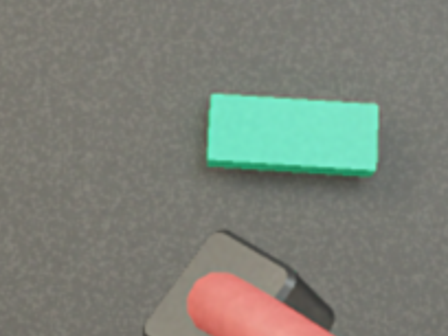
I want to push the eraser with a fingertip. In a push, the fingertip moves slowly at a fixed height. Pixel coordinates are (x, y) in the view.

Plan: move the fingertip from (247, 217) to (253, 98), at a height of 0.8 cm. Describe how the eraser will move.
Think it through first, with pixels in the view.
In the view, it goes mostly up.
The center of mass is at (291, 135).
The push's line passes left of the center of mass.
Pushing up, left of the center of mass, turns it clockwise.
Answer: It slides, and turns clockwise by about 50° (seen from above).
